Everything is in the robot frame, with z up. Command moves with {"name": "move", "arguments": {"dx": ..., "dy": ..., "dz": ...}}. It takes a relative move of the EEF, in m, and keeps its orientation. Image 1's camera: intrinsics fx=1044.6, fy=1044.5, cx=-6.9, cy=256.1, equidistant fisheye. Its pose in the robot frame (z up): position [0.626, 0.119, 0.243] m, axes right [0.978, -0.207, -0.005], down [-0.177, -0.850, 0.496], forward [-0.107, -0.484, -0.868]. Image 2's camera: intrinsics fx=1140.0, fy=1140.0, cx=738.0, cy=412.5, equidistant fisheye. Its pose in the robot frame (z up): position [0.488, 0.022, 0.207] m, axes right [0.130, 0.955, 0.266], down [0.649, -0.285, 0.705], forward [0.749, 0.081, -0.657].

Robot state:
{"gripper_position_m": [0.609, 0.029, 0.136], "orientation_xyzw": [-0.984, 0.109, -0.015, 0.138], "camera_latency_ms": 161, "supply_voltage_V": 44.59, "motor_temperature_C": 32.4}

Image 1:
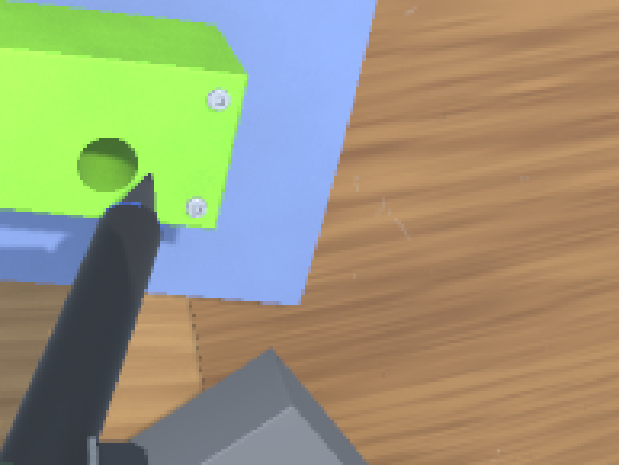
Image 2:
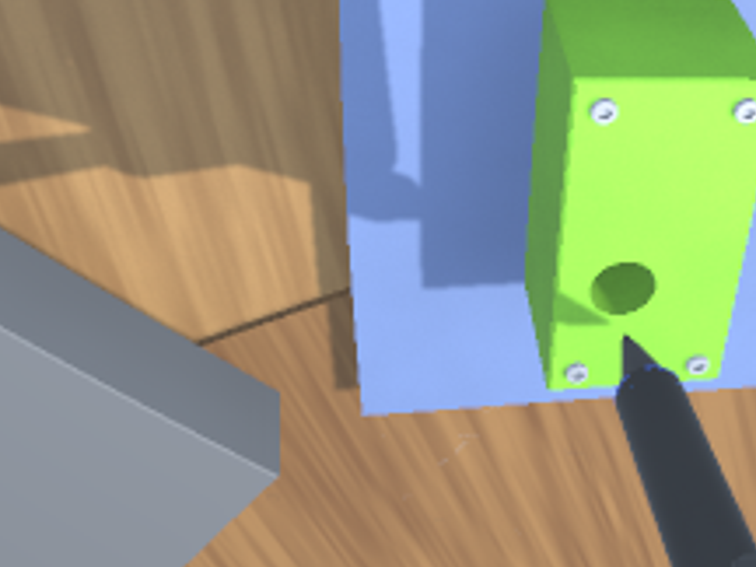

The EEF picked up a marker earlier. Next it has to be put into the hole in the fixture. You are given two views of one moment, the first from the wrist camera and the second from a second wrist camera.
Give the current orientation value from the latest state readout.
[-0.984, 0.109, -0.015, 0.138]
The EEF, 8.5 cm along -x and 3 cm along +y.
{"name": "move", "arguments": {"dx": -0.085, "dy": 0.030, "dz": 0.000}}
